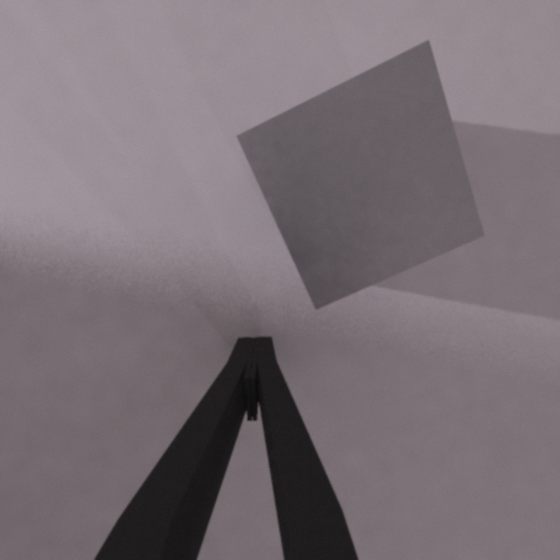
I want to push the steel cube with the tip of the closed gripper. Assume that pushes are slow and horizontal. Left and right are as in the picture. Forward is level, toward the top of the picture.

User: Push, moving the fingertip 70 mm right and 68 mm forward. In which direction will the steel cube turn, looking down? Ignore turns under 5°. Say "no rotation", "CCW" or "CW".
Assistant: CCW
